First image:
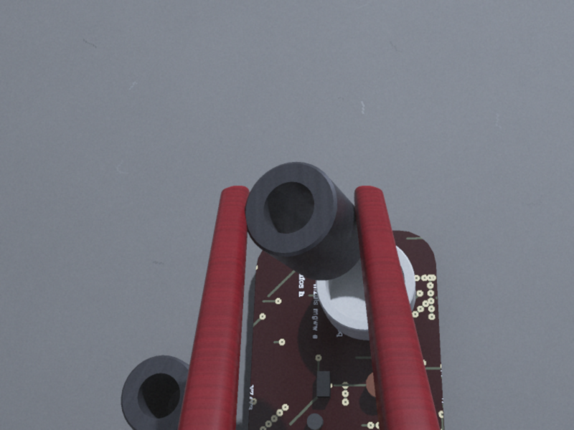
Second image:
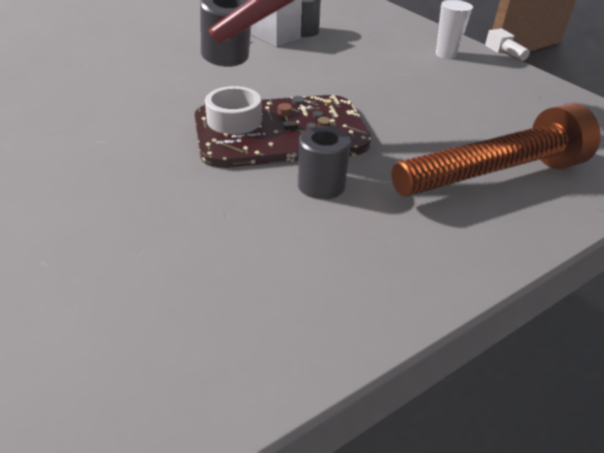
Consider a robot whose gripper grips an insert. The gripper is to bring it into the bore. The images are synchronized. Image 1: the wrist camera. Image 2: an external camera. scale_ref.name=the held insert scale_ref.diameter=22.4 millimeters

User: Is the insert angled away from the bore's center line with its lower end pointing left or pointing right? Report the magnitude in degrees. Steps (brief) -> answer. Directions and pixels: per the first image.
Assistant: Lower end at [324, 237]
20 mm back along its center line: [296, 214]
If it were straight, that would be at [312, 208]
The difference has a component of 17.4 px left
At about 4.35 px/mm, that's 17.4 / 4.35 = 4.0 mm
Its top leans asin(4.0 / 20) = 12° that way, so its lower end points right
=> 12° right
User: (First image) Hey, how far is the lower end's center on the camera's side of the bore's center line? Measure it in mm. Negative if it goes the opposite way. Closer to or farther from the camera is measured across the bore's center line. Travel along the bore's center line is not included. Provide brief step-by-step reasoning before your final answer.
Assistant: The first image: lower end at [324, 237], bore at [364, 281]
The second image: lower end at [225, 52], bore at [233, 98]
Let g be the gap along the axis, d the offset away from the first image's camera, and s the offset to the right in the first image
s ≈ -6.7 mm
In the first image it looks 13.4 mm out along the axis: 0.29 g + 0.95 d + 0.05 s = 13.4
In the second image it looks 20.8 mm out along the axis: 0.89 g - 0.18 d + 0.42 s = 20.8
Solving: g = 27.7 mm, d = 6.0 mm
=> -6.0
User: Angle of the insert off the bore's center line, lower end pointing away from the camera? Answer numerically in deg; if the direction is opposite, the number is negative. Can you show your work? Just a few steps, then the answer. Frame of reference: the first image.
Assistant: Lower end at [324, 237]
20 mm back along its center line: [296, 214]
If it were straight, that would be at [312, 208]
The difference has a component of 0.2 px toward the camera
At about 3.97 px/mm, that's 0.2 / 3.97 = 0.1 mm
Its top leans asin(0.1 / 20) = 0° that way
=> 0
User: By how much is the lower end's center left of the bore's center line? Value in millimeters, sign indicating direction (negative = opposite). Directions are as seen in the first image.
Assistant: 6.7
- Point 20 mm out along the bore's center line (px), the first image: [358, 260]
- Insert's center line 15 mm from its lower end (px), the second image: [226, 22]
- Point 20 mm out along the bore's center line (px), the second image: [231, 61]
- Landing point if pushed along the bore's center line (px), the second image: [228, 106]
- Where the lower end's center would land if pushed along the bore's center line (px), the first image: [336, 270]
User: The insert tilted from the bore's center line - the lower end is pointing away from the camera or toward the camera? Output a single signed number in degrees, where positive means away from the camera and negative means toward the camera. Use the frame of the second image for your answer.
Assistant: 11
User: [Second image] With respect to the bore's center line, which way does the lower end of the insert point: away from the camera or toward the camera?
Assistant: Away
